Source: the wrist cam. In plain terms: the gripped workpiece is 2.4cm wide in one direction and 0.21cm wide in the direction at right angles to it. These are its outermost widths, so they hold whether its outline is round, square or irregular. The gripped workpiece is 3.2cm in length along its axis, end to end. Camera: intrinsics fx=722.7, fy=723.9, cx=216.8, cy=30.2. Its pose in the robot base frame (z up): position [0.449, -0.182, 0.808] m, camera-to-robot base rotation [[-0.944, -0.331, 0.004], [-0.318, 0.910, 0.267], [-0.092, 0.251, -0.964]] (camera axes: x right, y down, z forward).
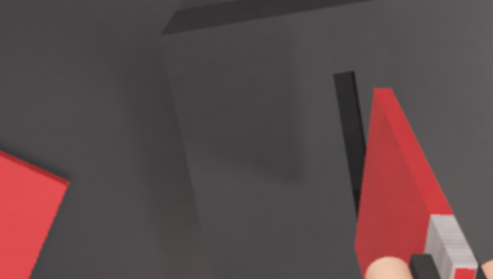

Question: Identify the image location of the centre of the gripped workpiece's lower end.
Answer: (371, 170)

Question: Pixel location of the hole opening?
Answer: (356, 152)

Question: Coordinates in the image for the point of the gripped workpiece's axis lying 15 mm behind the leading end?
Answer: (399, 247)

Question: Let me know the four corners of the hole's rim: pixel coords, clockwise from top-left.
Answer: (333, 73), (354, 70), (378, 227), (358, 229)

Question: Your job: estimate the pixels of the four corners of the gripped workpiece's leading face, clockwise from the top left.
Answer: (373, 87), (390, 88), (369, 246), (354, 245)

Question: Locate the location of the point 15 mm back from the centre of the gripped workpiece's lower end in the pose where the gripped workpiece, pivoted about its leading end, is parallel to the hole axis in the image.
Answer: (387, 230)

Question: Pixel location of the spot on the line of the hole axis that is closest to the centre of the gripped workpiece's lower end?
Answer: (365, 190)

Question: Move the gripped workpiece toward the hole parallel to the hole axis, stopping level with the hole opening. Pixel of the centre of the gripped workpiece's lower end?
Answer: (362, 134)

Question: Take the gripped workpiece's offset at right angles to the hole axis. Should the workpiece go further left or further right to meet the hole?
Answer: left

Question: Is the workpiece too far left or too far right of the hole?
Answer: right

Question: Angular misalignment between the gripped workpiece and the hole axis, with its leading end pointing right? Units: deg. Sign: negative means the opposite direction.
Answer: -3

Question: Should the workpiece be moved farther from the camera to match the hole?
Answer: Yes

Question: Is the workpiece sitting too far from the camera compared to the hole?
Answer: No

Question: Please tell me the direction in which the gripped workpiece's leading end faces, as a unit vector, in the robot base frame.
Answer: [0.13, -0.10, -0.99]

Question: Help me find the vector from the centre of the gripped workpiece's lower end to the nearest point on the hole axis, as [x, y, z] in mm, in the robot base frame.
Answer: [-0.2, 2.9, 0.0]

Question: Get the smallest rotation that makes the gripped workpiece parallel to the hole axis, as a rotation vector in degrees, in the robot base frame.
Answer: [6, 8, 0]

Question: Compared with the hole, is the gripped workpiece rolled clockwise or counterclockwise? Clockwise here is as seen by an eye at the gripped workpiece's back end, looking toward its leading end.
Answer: clockwise

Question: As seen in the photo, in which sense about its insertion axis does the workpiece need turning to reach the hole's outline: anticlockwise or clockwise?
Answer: anticlockwise

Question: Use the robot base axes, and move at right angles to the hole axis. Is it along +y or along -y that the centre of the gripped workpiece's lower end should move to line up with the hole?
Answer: +y

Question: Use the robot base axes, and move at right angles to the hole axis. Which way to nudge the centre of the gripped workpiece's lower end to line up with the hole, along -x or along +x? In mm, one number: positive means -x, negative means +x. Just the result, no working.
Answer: 0

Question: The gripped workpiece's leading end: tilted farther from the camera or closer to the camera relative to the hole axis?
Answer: closer

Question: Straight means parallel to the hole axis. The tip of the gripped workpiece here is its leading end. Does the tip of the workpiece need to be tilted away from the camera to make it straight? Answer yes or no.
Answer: yes
